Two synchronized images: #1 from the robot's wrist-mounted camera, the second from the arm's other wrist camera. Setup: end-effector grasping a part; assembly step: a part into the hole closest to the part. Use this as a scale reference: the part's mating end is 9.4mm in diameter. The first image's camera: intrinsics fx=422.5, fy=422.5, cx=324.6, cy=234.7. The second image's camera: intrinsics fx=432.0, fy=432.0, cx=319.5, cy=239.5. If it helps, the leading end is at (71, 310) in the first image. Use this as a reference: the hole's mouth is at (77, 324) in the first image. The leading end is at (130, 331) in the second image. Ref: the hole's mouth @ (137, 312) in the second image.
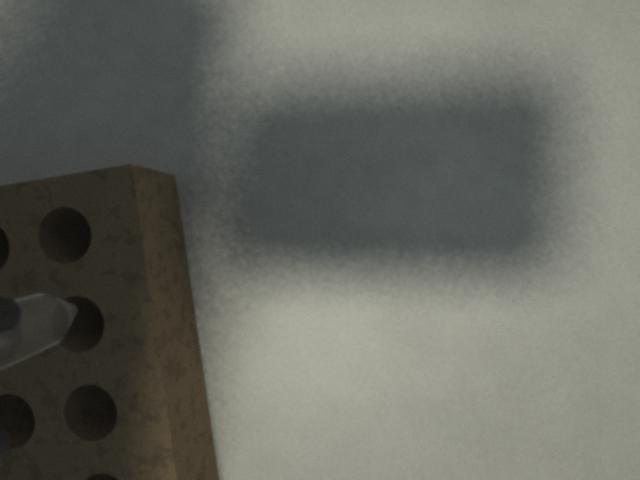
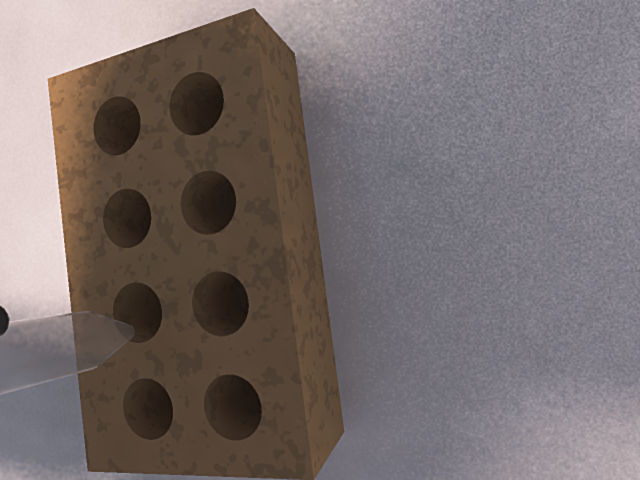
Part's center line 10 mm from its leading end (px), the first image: (35, 323)
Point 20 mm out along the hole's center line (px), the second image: (34, 334)
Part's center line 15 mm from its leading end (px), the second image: (47, 348)
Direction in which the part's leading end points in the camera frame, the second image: [0.42, 0.02, 0.91]
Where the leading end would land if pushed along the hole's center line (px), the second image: (136, 329)
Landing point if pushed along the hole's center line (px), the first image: (77, 308)

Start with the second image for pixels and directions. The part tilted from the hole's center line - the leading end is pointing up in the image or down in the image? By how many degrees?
2.6° down

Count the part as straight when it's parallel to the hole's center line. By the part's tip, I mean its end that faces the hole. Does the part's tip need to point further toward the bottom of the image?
No

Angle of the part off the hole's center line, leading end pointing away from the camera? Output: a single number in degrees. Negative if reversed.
-5.8

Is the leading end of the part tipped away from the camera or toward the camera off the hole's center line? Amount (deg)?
5.8° toward

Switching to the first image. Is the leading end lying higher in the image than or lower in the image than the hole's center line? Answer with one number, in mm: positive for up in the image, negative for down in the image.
3.0

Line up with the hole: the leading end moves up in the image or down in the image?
Down
